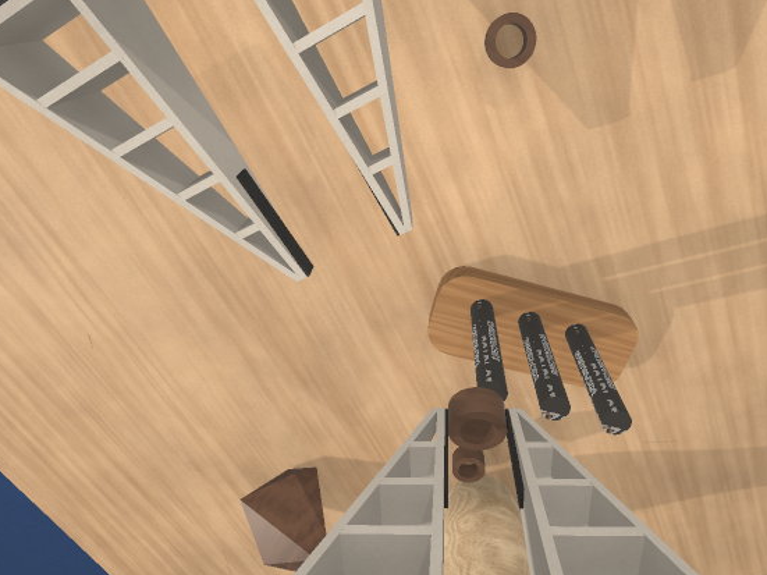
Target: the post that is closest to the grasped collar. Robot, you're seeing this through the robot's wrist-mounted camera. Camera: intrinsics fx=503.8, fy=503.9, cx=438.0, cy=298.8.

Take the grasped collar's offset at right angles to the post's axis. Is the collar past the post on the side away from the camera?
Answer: No
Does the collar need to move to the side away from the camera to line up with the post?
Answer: Yes
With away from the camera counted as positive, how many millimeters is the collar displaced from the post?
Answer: -3.4 mm
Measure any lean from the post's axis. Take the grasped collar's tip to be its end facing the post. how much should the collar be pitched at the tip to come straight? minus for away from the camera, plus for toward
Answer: -10°
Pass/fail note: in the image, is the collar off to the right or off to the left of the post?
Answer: Off to the left
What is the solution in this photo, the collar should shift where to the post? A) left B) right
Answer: B
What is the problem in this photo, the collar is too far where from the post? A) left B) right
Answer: A
